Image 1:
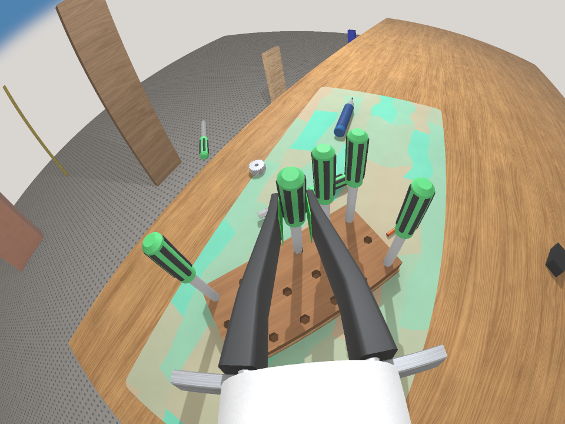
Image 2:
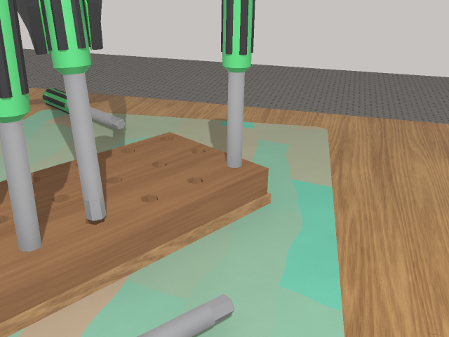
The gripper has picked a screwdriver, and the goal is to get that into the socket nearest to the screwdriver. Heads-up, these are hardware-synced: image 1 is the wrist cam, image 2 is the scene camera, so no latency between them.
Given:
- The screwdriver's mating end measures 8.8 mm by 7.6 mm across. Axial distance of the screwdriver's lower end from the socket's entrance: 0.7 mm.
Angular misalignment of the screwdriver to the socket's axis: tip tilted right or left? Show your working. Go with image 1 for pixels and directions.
Tip at (298, 250)
50 mm back along its center line: (295, 228)
If it were straight, that would be at (292, 221)
The difference has a component of 2.1 px right
At about 1.26 px/mm, that's 2.1 / 1.26 = 1.7 mm
Its upper end leans asin(1.7 / 50) = 2° that way, so its tip points left
Answer: Left
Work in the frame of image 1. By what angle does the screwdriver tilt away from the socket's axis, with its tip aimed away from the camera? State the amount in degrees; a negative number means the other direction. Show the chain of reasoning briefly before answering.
If it were straight, the screwdriver would be seen about 28° from end-on
It's seen about 20° from end-on
Its upper end leans 28 - 20 = 8° towards the camera, so its tip points away from the camera
Answer: 8
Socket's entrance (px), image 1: (298, 250)
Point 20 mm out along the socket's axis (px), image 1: (296, 239)
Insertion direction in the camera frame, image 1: [0.15, 0.59, 0.80]
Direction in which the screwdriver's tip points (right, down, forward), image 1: [0.09, 0.48, 0.87]
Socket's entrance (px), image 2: (95, 219)
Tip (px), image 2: (96, 217)
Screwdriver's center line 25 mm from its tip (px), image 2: (88, 165)
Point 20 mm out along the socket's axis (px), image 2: (91, 179)
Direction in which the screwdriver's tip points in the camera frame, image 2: [0.07, 0.95, 0.29]
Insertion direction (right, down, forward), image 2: [-0.02, 0.92, 0.40]
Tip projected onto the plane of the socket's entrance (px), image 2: (96, 219)
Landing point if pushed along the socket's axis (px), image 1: (298, 250)
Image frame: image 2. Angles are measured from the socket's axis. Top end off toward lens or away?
away
